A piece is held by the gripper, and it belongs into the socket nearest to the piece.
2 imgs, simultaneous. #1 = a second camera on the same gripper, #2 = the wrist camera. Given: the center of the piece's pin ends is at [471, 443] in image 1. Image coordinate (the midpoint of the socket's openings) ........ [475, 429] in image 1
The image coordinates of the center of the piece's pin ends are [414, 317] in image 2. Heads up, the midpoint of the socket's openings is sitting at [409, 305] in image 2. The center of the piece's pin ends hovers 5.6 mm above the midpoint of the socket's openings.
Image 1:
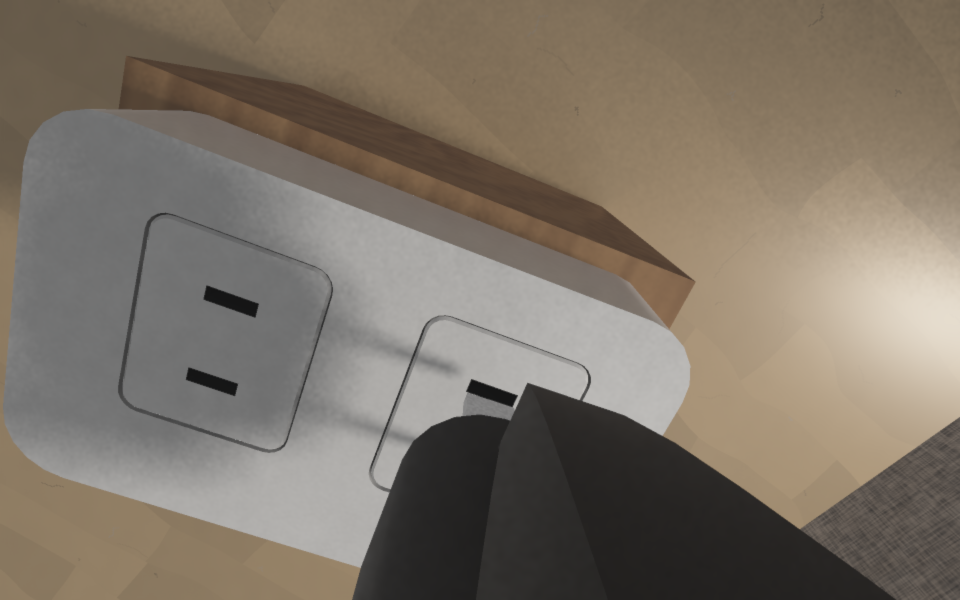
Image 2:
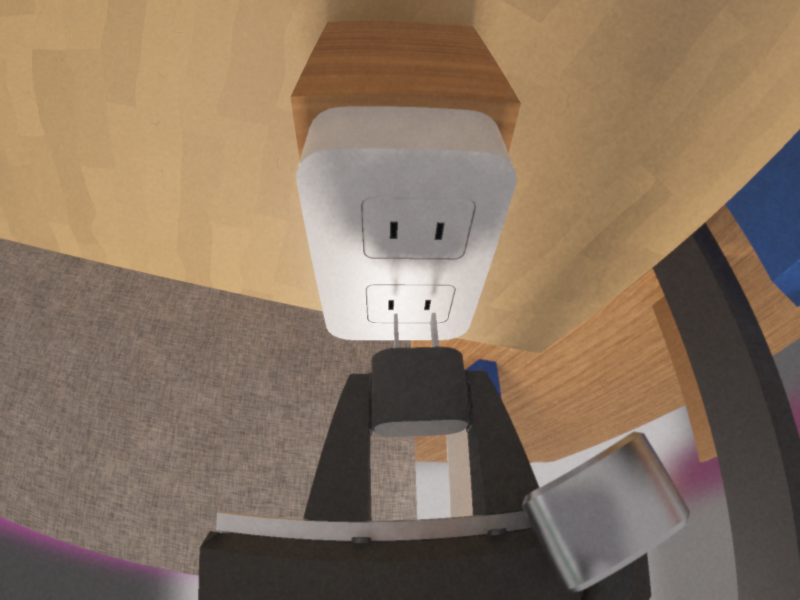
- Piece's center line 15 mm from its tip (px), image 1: [468, 529]
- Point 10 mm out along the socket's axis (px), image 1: [473, 476]
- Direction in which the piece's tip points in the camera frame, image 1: [0.00, -0.33, 0.95]
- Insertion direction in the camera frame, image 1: [0.01, -0.34, 0.94]
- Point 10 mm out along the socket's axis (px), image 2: [410, 329]
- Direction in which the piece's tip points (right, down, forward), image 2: [-0.03, -0.83, 0.56]
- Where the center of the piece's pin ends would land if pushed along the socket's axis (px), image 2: [413, 303]
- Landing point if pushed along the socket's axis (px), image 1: [473, 419]
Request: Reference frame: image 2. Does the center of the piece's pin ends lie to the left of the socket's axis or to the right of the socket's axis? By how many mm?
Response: 1.5 mm right
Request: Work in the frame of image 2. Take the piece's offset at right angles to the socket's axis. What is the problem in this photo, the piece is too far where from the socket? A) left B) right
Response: B
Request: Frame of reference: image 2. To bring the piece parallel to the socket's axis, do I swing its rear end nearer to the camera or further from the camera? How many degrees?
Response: 1° nearer
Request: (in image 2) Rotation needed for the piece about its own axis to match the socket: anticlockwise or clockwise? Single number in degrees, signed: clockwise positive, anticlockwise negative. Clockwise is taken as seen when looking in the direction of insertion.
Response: 1
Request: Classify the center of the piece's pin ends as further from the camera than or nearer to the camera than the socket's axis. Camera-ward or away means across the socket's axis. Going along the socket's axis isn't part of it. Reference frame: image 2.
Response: Nearer
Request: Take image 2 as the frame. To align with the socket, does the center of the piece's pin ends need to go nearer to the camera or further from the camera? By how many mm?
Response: 0.8 mm further
